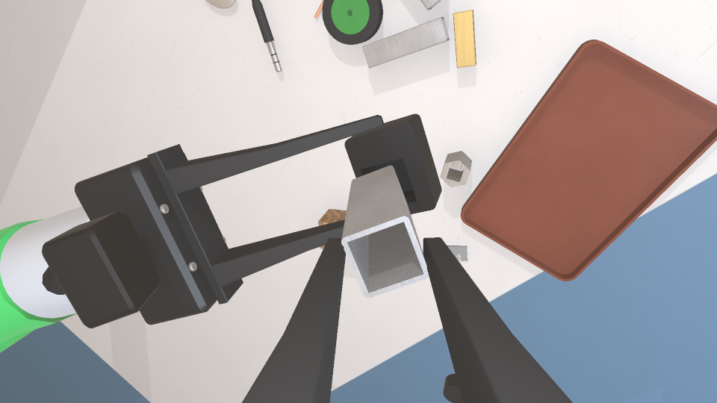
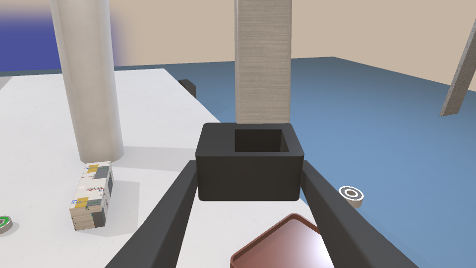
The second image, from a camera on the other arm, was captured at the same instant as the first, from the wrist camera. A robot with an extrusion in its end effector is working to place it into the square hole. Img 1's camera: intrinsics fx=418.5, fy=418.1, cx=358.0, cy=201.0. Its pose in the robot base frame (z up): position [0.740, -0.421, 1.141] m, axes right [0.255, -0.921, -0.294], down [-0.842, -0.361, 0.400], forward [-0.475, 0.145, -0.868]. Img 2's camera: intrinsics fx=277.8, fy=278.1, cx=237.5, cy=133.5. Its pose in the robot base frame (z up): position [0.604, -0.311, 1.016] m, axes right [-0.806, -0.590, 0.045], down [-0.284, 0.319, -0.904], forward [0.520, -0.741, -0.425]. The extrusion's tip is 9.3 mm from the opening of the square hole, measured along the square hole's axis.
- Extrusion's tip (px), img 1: (379, 192)
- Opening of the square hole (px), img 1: (388, 185)
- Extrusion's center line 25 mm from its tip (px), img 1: (380, 208)
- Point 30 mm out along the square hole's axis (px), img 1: (370, 209)
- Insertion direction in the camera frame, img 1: [0.31, -0.36, 0.88]
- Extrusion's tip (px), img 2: (260, 121)
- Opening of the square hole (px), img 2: (259, 139)
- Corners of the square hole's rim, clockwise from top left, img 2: (234, 129), (281, 129), (289, 151), (234, 151)
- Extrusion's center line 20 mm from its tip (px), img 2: (260, 70)
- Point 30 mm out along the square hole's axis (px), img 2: (262, 68)
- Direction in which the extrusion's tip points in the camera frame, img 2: [0.01, 0.99, 0.13]
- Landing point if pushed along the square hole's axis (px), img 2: (259, 141)
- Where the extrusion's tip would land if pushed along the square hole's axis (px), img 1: (384, 186)

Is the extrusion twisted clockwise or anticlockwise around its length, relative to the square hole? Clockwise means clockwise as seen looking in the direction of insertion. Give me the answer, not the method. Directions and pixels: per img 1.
Anticlockwise

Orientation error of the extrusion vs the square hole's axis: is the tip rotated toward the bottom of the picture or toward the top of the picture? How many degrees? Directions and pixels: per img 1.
6 deg down

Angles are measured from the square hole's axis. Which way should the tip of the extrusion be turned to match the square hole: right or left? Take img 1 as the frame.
Right

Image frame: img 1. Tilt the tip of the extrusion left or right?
Right

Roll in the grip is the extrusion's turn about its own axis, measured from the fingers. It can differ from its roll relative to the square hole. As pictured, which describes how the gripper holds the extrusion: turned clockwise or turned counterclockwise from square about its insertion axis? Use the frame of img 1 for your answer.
It's held turned counterclockwise from square.

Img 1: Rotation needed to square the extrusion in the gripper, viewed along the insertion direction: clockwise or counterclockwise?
Clockwise

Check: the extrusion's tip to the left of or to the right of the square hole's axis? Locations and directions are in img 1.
Left

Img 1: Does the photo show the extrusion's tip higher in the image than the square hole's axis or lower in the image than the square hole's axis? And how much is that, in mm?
0.6 mm lower
